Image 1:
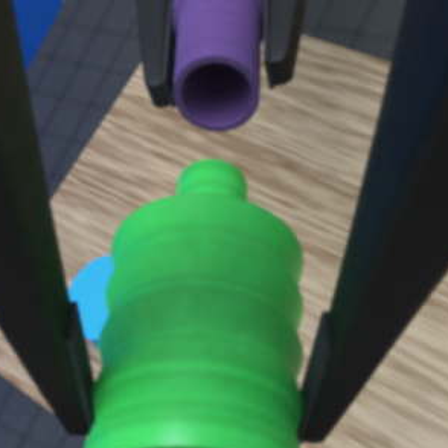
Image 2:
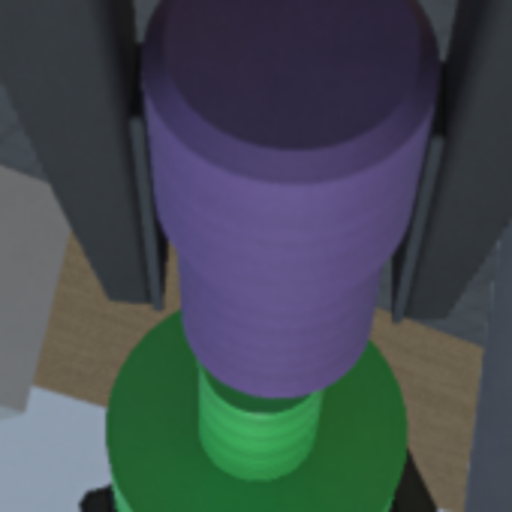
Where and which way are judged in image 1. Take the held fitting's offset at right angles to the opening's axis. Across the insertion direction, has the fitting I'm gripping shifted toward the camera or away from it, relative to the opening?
It has shifted away from the camera.
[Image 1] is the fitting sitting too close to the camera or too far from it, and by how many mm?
too far from the camera, 4.8 mm
